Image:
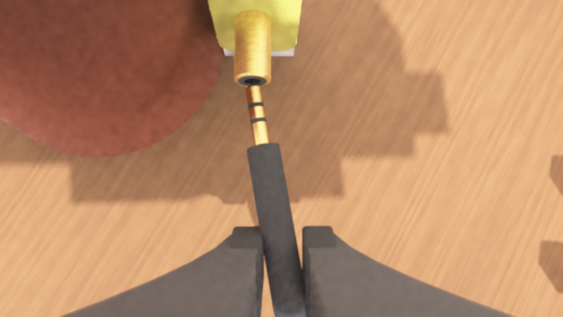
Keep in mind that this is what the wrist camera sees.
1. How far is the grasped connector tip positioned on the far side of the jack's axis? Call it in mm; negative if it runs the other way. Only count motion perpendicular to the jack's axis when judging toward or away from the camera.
0.0
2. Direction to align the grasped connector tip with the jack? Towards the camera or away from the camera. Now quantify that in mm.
0.0 mm
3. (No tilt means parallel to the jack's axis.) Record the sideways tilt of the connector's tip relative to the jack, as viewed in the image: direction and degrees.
Left, 10°
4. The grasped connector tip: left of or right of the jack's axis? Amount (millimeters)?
0.0 mm
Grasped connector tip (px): [252, 86]
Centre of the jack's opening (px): [252, 81]
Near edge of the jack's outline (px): [252, 78]
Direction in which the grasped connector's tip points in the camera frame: [-0.17, -0.97, 0.19]
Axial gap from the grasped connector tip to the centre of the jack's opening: 1.3 mm
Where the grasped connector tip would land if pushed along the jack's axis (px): [252, 81]
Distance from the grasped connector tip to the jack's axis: 0.0 mm
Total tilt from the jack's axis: 10°
